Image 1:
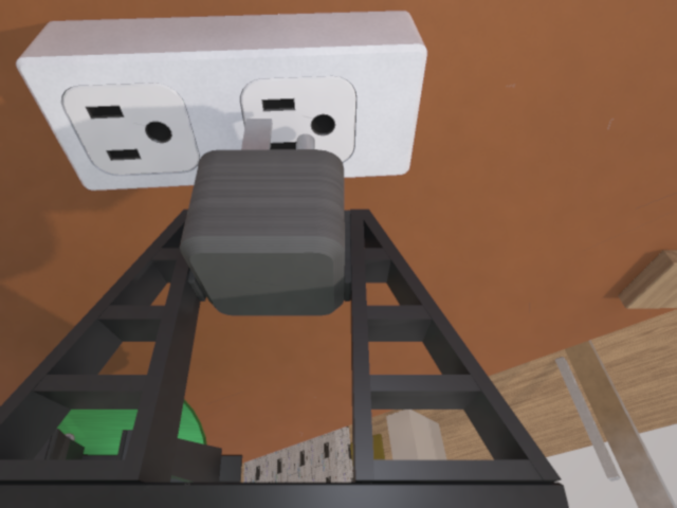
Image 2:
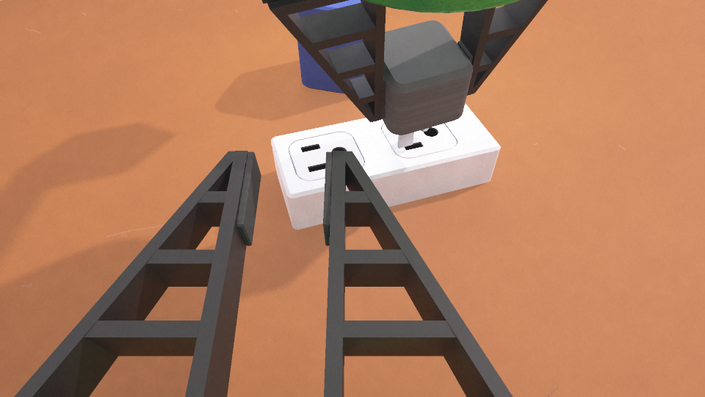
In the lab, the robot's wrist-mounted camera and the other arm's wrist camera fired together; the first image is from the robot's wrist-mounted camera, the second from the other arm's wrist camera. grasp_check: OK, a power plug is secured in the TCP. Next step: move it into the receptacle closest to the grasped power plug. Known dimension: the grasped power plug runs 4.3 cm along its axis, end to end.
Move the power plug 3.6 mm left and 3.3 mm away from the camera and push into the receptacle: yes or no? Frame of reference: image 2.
No. That move goes the wrong way. Tilt the power plug's rear end 10 degrees away from the camera, pivoting on its tip. Move the power plug 3.6 mm right and 3.3 mm away from the camera. Then guide it straight in.
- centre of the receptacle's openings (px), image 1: (300, 126)
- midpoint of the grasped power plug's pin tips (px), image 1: (283, 139)
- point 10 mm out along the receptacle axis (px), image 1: (301, 149)
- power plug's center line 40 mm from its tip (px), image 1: (270, 274)
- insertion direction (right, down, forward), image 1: [-0.08, -0.75, 0.65]
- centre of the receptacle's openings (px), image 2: (418, 134)
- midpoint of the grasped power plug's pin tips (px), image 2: (410, 131)
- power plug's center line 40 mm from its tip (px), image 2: (418, 57)
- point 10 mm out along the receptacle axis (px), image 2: (420, 116)
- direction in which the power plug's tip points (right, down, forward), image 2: [0.04, 0.54, 0.84]
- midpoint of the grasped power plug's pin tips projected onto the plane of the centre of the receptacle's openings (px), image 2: (409, 138)
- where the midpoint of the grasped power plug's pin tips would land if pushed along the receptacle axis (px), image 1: (283, 131)
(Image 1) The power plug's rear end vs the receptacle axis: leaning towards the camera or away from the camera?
away
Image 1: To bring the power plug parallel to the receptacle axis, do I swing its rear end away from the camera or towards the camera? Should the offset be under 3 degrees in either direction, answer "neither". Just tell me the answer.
towards
